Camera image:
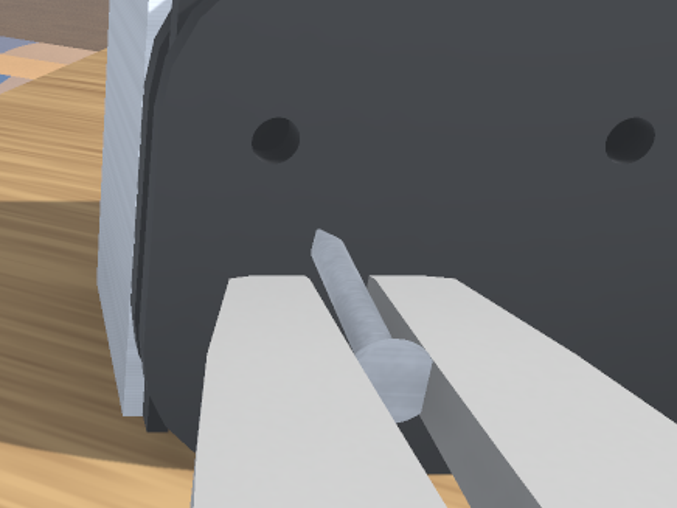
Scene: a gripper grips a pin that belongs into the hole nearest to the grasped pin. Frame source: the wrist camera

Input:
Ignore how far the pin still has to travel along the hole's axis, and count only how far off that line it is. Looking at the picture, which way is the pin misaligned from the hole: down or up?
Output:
Down
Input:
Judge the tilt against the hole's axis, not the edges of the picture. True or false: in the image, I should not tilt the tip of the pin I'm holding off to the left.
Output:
False
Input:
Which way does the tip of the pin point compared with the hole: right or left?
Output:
Right
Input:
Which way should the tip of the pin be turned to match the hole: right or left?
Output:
Left
